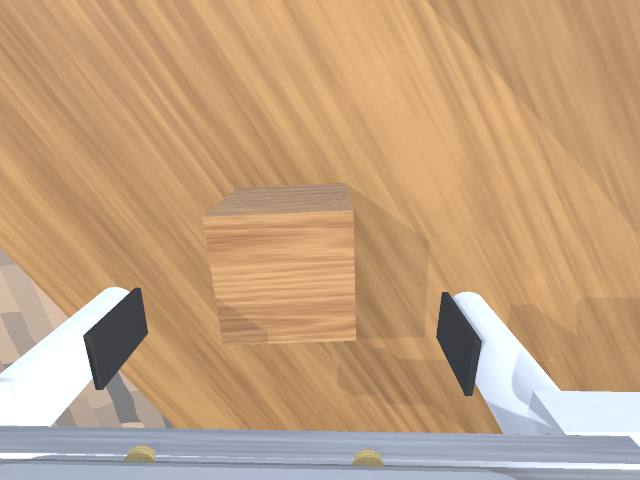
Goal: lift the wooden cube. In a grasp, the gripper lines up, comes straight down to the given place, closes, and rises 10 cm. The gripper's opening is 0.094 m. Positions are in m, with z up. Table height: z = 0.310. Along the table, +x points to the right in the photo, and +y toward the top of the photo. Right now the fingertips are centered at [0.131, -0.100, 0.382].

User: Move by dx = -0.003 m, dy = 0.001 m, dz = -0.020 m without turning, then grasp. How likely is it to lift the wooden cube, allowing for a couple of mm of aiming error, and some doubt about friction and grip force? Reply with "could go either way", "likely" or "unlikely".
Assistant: could go either way

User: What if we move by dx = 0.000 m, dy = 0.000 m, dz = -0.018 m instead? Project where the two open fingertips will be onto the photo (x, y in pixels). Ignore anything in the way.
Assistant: [168, 285] and [423, 289]

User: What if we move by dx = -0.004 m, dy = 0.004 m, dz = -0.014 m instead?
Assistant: [151, 280] and [416, 283]

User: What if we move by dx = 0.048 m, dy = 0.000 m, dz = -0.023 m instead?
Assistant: [299, 280] and [548, 283]

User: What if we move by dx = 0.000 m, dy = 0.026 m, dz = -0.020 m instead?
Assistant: [159, 217] and [429, 220]
